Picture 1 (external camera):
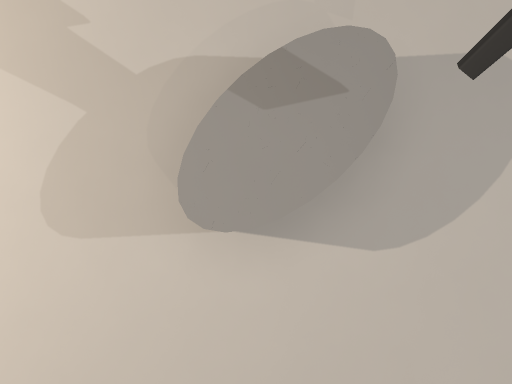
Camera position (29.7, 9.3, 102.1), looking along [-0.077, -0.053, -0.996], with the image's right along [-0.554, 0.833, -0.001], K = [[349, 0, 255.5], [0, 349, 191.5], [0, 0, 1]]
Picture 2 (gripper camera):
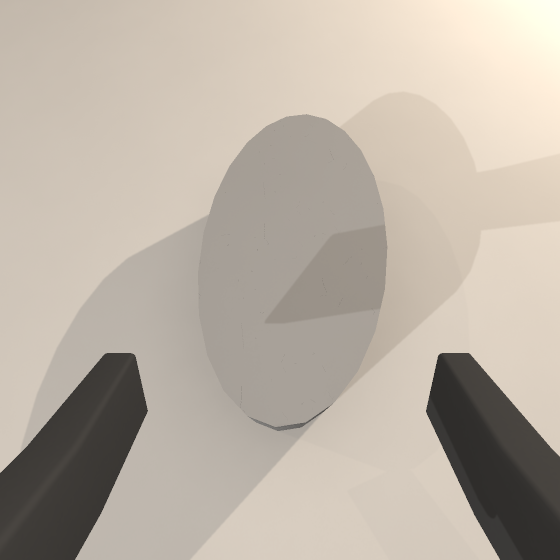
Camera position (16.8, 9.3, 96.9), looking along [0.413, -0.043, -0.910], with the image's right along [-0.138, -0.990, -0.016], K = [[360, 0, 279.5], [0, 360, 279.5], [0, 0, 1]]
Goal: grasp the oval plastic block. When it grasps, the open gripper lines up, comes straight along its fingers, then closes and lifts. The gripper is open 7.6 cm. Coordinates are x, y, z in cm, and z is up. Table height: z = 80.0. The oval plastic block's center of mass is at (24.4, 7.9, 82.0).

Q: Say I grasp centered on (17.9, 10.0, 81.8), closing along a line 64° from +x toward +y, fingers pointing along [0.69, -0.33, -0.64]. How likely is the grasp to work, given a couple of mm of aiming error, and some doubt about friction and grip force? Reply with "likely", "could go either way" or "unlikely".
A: unlikely
